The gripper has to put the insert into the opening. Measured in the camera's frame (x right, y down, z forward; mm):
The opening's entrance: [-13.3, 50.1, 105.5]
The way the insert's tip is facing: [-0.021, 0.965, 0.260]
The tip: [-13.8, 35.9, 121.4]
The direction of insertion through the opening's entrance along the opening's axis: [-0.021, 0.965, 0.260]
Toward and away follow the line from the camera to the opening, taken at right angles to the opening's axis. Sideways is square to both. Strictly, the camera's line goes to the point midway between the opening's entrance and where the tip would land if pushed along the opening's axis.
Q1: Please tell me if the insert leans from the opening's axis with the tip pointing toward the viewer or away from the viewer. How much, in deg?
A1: 0 degrees

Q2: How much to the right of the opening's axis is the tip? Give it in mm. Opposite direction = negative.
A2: 1.6

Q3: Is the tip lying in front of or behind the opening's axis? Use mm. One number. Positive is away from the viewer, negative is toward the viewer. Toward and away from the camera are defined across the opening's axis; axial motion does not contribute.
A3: 19.0
